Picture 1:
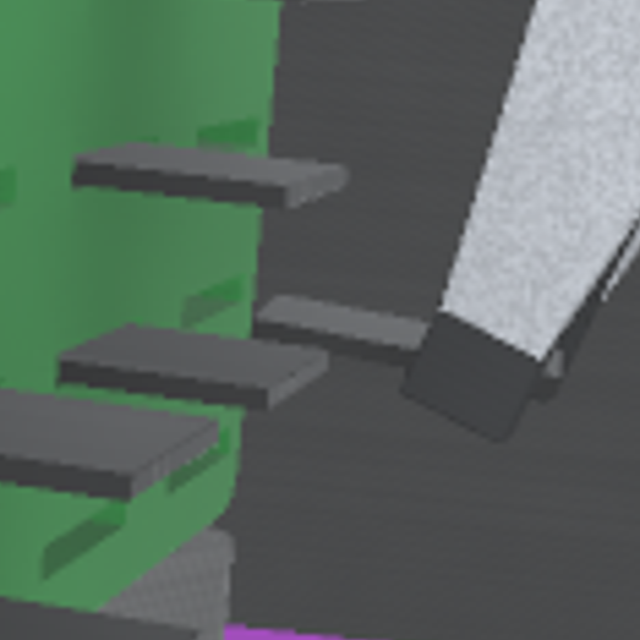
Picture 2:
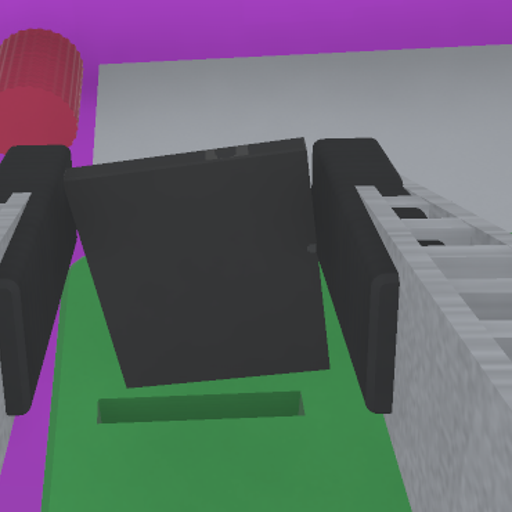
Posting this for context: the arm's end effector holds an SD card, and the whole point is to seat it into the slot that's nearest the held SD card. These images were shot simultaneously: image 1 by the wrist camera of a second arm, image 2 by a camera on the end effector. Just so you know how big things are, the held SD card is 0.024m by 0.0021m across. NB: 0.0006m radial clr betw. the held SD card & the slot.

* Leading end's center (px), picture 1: (263, 314)
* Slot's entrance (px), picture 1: (214, 300)
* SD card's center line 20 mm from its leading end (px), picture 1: (447, 350)
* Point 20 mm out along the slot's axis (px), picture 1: (393, 324)
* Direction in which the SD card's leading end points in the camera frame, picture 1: [-0.98, -0.19, 0.10]
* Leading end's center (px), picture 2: (226, 372)
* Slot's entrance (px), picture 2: (199, 407)
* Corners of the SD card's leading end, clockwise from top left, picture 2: (128, 375), (327, 355), (330, 370), (127, 389)
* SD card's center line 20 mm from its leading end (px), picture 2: (200, 248)
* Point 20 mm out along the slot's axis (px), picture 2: (197, 301)
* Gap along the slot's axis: 6.4 mm
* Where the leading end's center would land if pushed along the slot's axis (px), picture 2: (226, 404)
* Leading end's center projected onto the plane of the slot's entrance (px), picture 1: (205, 307)

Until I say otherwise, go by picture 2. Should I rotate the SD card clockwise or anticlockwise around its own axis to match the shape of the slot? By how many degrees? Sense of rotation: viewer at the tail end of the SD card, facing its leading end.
2 deg anticlockwise

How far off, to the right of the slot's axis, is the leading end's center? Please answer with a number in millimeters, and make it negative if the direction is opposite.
3.3

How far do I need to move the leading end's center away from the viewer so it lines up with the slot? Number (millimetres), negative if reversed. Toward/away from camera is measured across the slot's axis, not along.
-0.5

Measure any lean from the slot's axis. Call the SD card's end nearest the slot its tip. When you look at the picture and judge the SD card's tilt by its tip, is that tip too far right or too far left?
The tip is too far right.

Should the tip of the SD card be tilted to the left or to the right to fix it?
The tip should be tilted to the left.

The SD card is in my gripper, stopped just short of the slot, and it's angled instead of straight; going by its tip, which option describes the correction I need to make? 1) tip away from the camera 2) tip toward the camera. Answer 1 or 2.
1

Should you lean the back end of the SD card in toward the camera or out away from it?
toward
